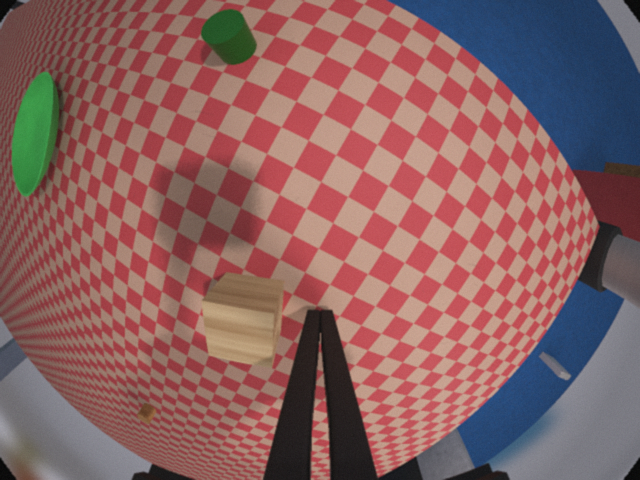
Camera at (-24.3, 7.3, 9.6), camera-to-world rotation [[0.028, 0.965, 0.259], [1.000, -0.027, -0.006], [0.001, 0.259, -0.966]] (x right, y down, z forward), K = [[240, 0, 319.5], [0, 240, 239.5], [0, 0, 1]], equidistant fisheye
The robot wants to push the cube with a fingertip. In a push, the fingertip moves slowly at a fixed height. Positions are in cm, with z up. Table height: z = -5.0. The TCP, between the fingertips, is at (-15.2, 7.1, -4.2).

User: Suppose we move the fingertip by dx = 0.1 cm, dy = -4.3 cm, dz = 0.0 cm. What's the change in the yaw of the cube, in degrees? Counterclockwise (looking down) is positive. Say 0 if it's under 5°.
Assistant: -22
